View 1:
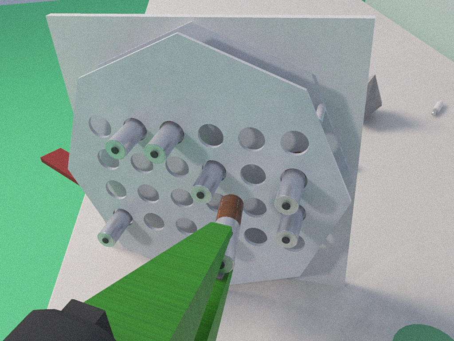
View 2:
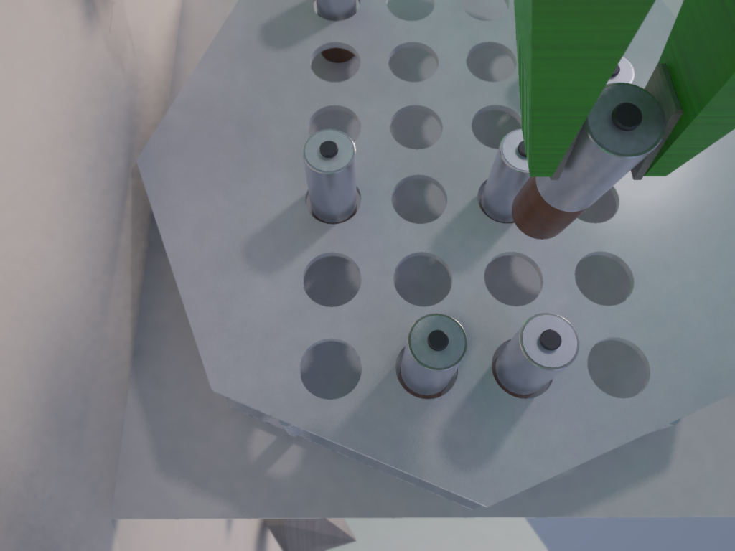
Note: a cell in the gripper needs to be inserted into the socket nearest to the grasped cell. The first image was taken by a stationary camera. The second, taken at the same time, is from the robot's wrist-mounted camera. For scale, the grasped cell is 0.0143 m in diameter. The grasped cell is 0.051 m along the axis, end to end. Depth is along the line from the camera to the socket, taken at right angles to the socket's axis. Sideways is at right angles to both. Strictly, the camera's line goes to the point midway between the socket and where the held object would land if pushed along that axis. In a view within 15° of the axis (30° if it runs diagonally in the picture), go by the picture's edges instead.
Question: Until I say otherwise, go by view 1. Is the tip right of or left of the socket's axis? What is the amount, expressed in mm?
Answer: 4.9 mm left
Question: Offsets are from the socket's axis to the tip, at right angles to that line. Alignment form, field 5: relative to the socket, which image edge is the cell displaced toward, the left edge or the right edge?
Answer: Left edge
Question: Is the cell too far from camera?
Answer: Yes
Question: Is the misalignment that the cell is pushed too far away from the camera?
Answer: Yes
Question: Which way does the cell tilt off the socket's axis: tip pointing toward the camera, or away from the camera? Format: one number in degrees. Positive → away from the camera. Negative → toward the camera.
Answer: 4
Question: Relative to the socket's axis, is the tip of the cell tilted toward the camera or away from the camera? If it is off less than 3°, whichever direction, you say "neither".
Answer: away
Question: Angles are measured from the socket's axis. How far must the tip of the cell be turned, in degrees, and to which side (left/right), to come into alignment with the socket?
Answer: 8 degrees, right
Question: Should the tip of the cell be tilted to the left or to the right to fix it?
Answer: The tip should be tilted to the right.
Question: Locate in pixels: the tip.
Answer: (231, 203)
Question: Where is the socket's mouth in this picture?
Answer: (252, 175)
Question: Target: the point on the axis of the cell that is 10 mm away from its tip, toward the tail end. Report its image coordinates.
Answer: (229, 214)
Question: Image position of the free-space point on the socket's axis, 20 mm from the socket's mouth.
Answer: (245, 193)
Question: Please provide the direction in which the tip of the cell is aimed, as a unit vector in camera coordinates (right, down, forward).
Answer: [0.13, -0.54, 0.83]
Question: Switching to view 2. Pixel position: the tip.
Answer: (539, 212)
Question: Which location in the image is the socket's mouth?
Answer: (513, 278)
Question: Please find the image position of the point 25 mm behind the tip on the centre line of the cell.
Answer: (574, 174)
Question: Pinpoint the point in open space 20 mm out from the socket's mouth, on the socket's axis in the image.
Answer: (530, 250)
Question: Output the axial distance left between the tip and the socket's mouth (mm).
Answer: 31.2
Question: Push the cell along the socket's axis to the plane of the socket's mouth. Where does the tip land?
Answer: (511, 262)
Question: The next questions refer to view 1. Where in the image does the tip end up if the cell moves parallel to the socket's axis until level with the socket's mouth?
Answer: (245, 174)
